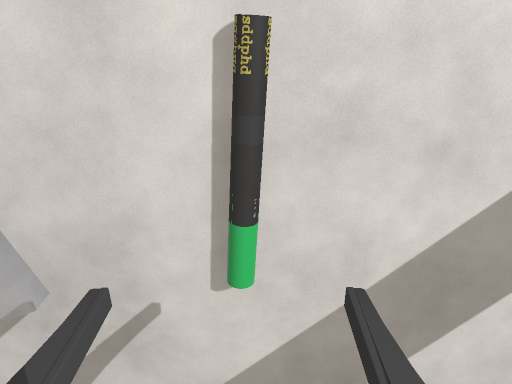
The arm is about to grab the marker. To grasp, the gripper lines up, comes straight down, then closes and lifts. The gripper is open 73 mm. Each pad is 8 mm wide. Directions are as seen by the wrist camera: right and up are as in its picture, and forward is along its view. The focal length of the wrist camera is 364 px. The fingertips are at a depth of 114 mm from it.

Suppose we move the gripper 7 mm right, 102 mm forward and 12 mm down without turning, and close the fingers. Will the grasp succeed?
Yes

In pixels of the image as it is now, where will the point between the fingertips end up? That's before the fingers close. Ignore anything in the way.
[253, 266]
